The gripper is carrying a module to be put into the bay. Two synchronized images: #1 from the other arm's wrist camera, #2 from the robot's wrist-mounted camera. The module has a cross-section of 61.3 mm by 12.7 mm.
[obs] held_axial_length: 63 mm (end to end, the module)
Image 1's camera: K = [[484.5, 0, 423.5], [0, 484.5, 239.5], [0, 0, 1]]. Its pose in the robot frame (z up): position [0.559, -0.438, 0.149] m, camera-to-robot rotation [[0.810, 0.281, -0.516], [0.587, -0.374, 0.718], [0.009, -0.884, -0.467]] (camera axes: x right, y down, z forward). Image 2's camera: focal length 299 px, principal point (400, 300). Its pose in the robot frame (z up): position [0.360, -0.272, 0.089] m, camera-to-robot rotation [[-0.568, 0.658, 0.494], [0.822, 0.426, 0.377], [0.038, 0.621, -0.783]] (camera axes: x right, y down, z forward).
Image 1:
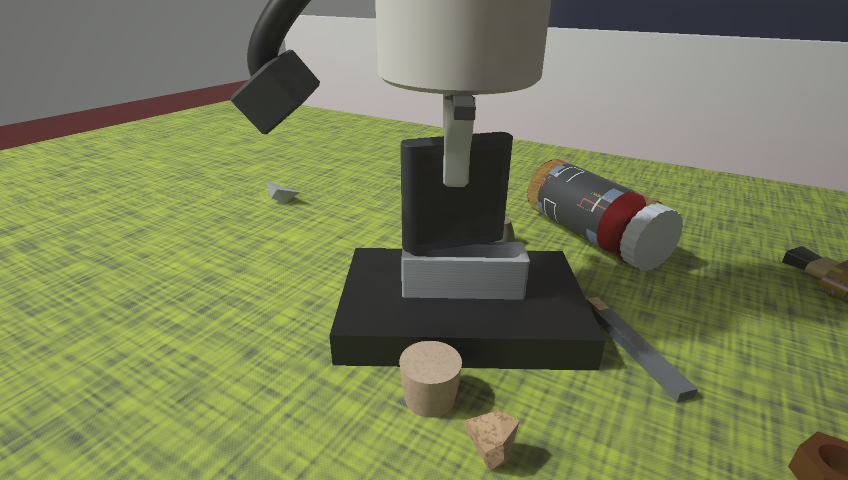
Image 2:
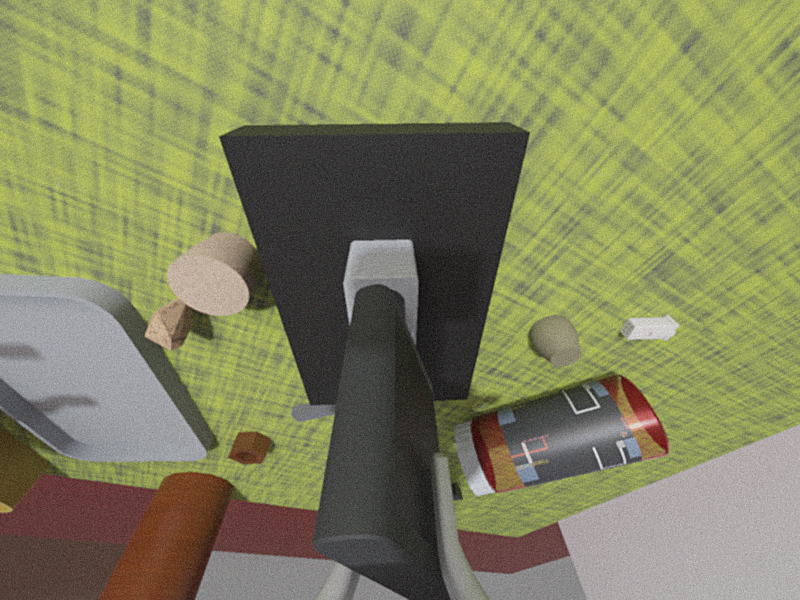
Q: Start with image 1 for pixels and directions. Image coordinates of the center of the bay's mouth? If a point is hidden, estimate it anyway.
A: (464, 250)

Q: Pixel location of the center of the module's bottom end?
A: (453, 242)

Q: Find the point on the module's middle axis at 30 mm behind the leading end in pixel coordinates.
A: (455, 195)

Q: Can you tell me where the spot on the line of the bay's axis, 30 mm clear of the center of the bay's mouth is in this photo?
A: (467, 203)

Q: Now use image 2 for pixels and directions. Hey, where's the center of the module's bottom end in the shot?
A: (398, 349)

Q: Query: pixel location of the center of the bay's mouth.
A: (385, 355)

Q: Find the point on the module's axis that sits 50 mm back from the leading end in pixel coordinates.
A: (401, 508)

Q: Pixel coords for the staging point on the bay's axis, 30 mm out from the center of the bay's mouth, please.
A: (384, 430)

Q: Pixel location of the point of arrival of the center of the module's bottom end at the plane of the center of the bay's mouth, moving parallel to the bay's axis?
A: (398, 343)

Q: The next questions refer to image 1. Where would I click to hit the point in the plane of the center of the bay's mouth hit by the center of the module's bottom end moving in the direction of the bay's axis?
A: (453, 246)

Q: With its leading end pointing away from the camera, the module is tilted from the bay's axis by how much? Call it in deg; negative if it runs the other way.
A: 1

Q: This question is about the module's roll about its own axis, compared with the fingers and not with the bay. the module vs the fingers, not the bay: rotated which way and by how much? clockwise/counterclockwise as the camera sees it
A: counterclockwise, 17°

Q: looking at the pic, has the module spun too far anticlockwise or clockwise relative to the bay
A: anticlockwise

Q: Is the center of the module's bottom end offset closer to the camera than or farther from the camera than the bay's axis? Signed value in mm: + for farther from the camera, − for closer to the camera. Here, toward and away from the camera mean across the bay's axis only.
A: 4.9

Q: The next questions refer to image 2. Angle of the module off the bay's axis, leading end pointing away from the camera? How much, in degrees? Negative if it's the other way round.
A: 0
